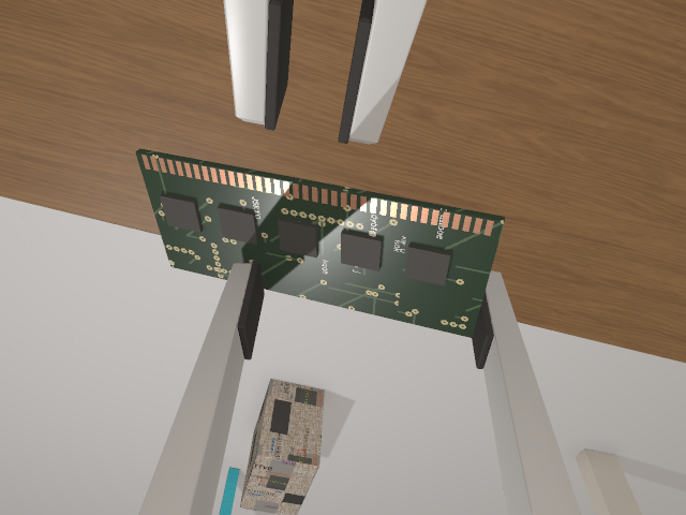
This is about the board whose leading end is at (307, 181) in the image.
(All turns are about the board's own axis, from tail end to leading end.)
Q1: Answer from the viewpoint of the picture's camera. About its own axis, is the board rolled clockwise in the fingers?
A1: yes
